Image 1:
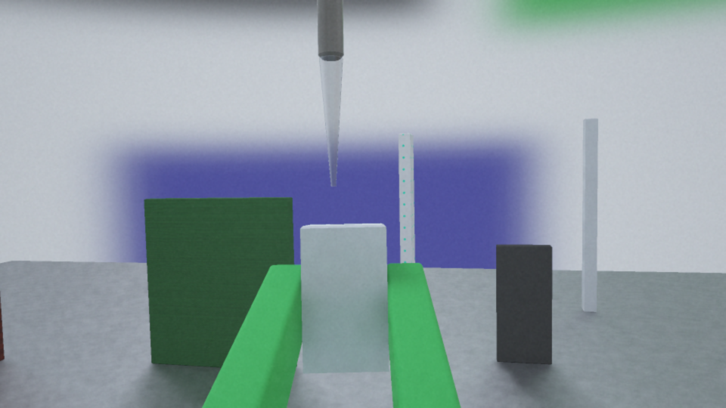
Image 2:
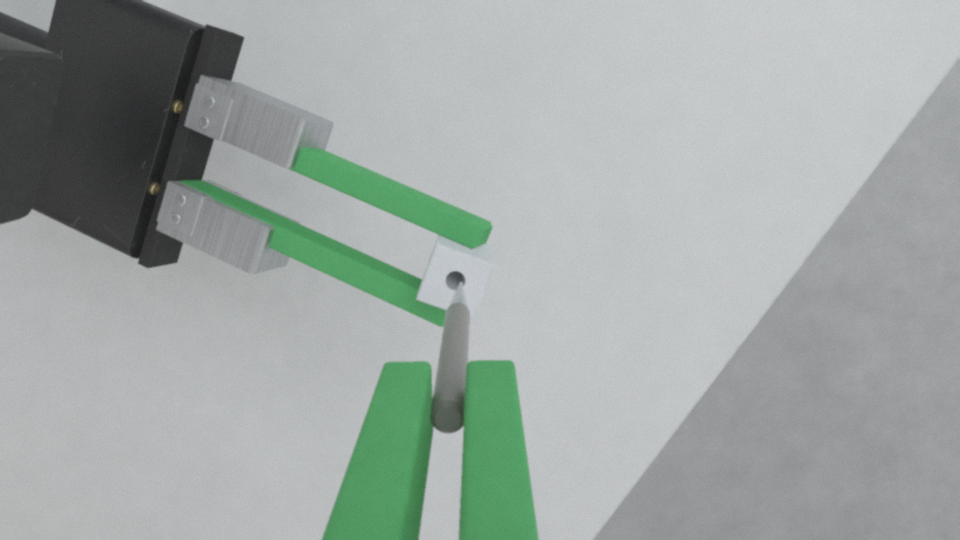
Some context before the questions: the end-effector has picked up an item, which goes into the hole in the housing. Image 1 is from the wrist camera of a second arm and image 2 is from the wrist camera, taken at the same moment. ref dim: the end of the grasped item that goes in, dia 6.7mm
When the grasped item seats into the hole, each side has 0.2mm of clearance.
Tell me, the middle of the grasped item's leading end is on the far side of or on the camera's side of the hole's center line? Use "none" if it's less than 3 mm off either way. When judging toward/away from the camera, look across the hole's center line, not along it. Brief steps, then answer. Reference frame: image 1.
Image 1: leading end at (333, 186), hole at (342, 224)
Image 2: leading end at (460, 283), hole at (455, 280)
Let g be the gap along the axis, d the offset away from image 1's camera, and s the offset to the right in image 1
s ≈ -2.1 mm
In image 1 it looks 10.6 mm out along the axis: 1.0 g + 0.01 d = 10.6
In image 2 it looks 1.9 mm across the axis (right is positive): 0.98 d - 0.18 s = 1.9
Solving: g = 10.6 mm, d = 1.6 mm
So: none
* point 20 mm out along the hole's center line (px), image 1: (340, 151)
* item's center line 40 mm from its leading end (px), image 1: (330, 41)
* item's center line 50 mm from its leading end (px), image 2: (456, 328)
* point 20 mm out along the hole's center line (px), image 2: (453, 295)
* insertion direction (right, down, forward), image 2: [0.00, -0.23, 0.97]
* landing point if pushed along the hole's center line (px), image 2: (461, 276)
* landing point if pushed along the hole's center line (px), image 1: (334, 224)
